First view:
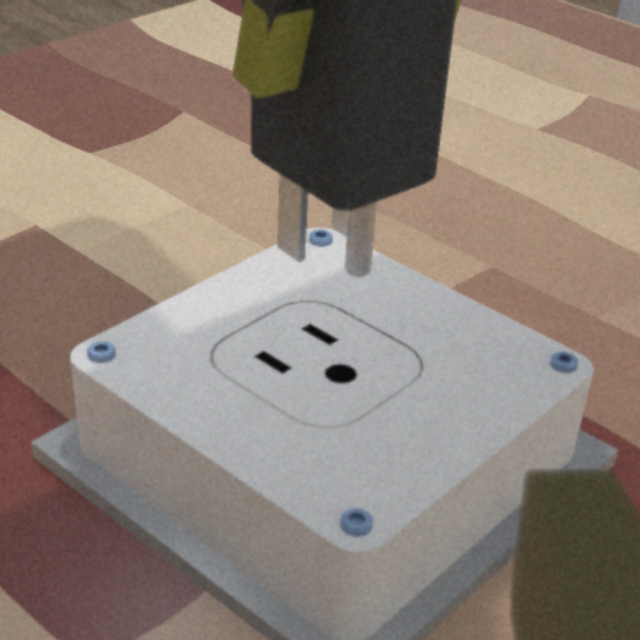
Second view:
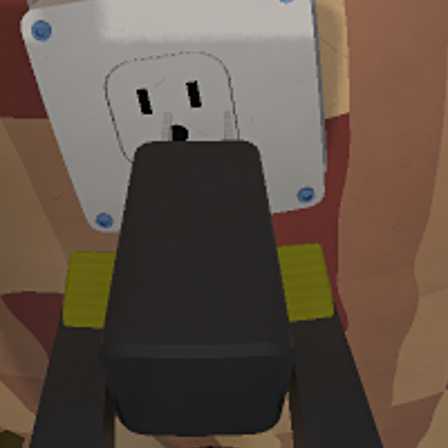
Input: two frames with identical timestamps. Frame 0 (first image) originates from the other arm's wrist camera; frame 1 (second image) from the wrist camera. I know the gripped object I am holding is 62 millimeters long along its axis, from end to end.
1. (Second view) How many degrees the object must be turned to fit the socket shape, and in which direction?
9° counterclockwise
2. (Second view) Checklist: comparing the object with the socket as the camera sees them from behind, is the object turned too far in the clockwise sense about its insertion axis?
Yes
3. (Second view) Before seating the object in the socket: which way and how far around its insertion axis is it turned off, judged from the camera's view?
clockwise 9°
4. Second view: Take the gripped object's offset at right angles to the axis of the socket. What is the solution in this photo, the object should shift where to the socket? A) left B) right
A
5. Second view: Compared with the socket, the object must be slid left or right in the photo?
Left
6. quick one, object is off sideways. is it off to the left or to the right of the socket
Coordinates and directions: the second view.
to the right
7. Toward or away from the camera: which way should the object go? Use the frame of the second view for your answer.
Away from the camera
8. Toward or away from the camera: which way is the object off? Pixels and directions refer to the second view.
Toward the camera
